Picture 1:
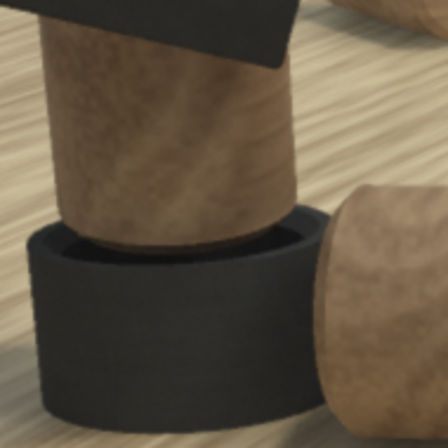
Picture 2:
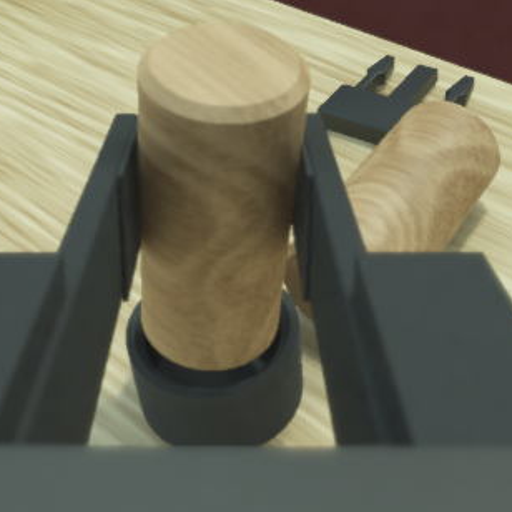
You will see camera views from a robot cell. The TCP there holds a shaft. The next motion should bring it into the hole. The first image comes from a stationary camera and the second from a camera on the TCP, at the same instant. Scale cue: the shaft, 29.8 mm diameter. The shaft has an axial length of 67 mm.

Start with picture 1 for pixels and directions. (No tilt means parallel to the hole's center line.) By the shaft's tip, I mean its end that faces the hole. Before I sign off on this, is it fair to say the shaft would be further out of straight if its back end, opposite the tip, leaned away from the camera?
No
